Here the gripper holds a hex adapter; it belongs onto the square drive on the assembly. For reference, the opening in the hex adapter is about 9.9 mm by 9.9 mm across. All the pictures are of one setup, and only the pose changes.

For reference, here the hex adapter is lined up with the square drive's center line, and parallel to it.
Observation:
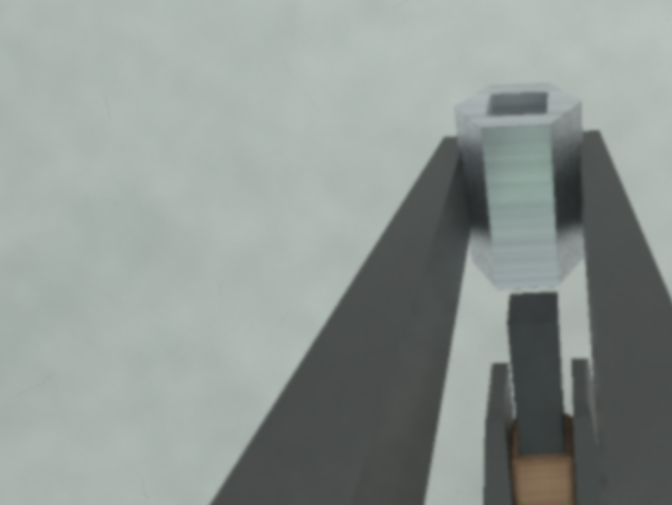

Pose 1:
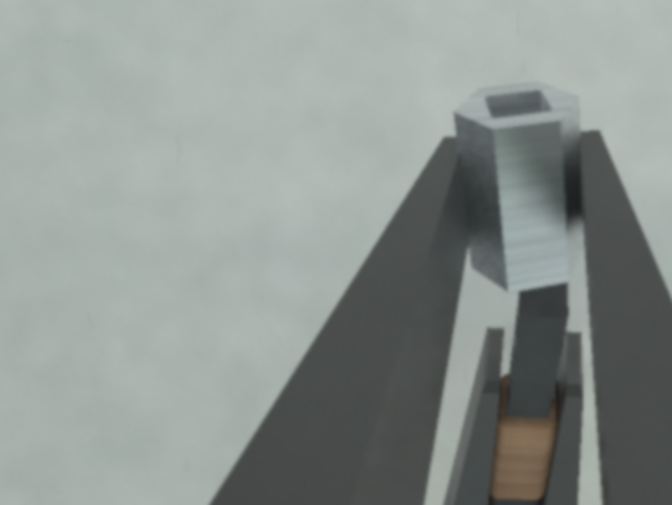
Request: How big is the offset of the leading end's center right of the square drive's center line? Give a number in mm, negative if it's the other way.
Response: -3.7
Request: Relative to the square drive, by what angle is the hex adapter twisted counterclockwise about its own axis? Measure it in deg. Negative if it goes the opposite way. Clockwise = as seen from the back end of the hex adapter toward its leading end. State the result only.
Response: +12
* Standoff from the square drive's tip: 9.9 mm

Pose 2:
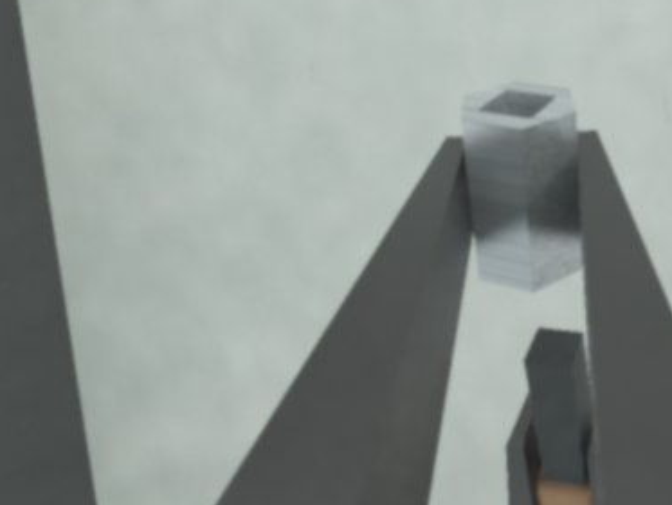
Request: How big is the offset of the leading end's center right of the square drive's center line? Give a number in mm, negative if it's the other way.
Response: -2.0
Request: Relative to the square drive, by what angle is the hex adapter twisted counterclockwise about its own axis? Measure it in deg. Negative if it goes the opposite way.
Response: -8
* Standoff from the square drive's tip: 18.7 mm

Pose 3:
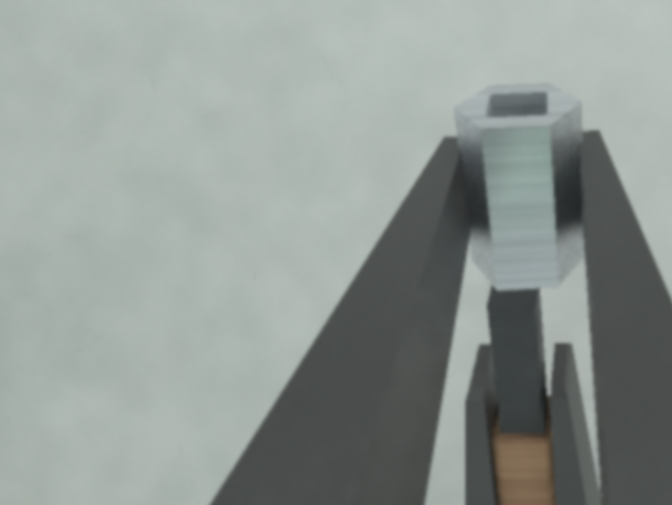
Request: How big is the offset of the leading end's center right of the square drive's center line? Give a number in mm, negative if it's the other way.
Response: +3.5
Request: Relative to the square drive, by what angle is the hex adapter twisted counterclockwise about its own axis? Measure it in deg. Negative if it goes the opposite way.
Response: +4
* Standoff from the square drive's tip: 11.3 mm

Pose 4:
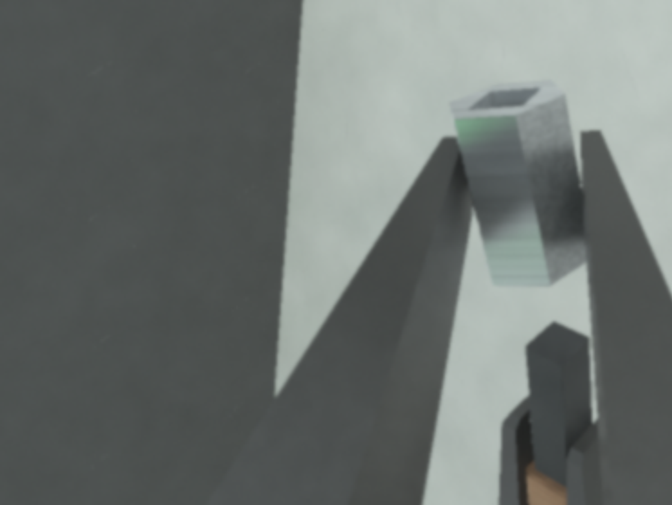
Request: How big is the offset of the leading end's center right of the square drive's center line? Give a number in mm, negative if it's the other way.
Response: -2.6
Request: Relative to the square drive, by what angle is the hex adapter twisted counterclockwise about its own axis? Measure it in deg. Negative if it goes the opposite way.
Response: +21
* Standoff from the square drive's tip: 21.4 mm

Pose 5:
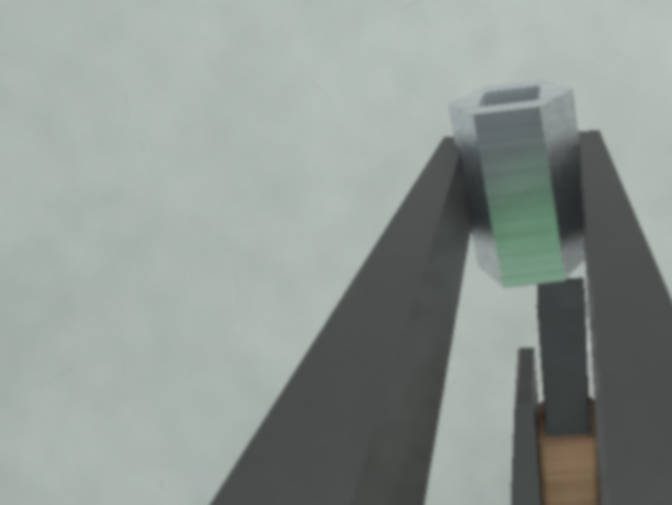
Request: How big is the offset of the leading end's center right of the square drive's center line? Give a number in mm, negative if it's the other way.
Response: -4.3
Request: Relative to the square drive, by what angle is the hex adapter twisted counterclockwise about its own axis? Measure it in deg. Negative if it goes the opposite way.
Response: 0
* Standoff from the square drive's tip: 12.8 mm
